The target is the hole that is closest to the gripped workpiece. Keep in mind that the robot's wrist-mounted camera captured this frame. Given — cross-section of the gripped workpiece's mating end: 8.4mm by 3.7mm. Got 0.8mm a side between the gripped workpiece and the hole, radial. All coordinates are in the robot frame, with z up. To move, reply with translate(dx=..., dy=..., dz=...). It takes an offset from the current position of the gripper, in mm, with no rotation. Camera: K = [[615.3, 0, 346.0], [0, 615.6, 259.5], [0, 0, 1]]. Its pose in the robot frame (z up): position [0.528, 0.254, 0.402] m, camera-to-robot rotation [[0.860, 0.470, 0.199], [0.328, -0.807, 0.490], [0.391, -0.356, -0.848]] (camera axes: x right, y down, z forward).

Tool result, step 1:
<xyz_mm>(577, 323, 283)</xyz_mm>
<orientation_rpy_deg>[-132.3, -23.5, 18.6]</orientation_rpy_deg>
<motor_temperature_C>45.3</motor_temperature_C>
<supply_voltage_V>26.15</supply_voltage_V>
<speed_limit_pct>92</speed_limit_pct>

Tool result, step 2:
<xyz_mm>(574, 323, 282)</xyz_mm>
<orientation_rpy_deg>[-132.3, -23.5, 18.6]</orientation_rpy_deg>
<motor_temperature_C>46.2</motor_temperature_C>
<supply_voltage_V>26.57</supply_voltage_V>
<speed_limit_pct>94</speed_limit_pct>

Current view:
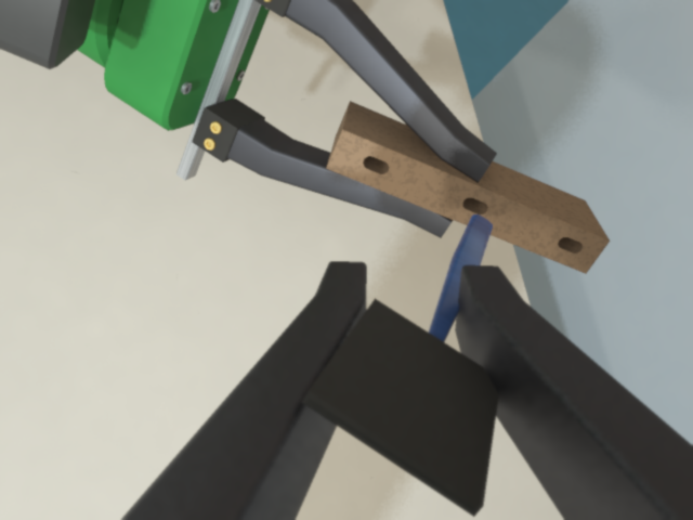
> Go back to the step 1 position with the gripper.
translate(dx=3, dy=0, dz=1)
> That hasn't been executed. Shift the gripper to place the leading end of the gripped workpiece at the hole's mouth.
translate(dx=-1, dy=9, dz=-6)
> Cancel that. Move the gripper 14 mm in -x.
translate(dx=-14, dy=0, dz=0)
